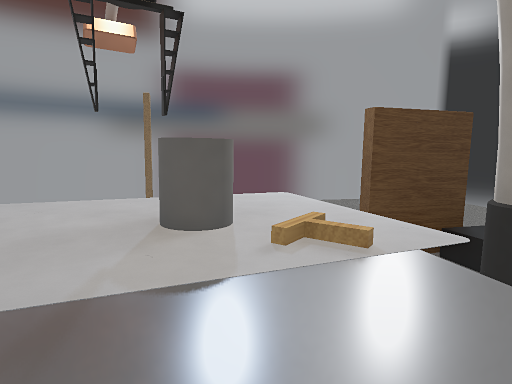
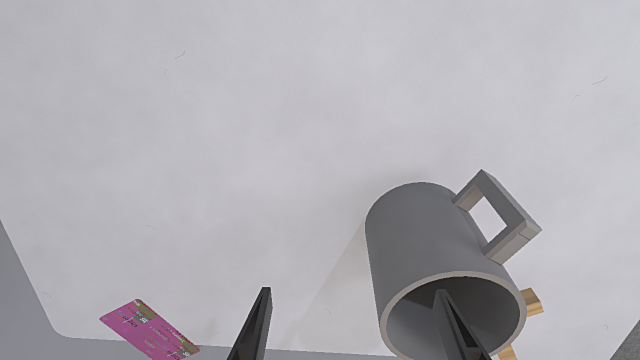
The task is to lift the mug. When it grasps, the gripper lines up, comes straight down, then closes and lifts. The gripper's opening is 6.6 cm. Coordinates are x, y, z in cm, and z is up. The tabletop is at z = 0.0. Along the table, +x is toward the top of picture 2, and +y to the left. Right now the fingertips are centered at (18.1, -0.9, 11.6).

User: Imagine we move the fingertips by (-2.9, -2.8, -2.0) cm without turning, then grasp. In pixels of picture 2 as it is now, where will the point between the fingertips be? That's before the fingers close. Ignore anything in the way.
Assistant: (402, 308)

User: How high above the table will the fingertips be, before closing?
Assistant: 9.5 cm

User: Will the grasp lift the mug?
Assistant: No.
